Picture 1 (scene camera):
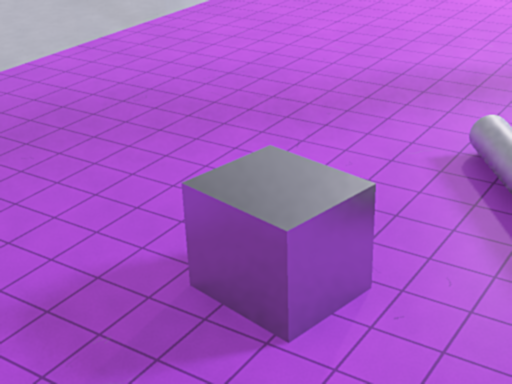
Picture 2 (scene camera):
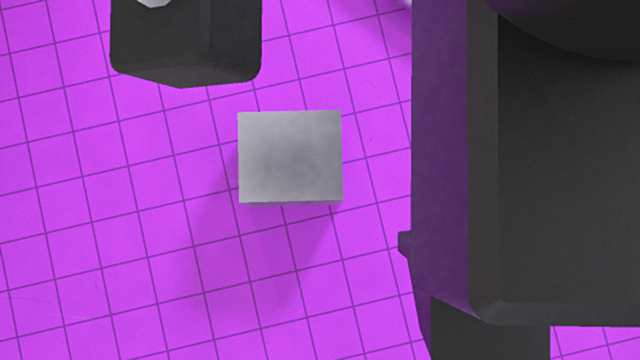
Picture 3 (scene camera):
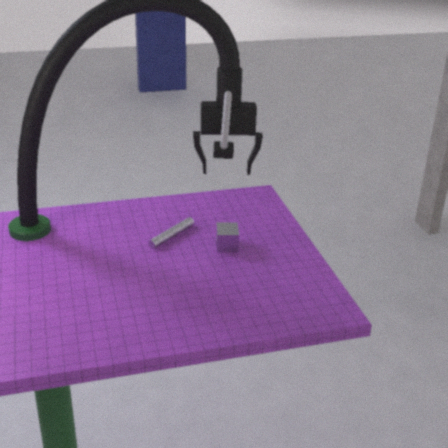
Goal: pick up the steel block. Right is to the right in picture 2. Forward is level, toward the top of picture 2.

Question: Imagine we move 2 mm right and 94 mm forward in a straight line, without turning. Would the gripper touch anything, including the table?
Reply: No.
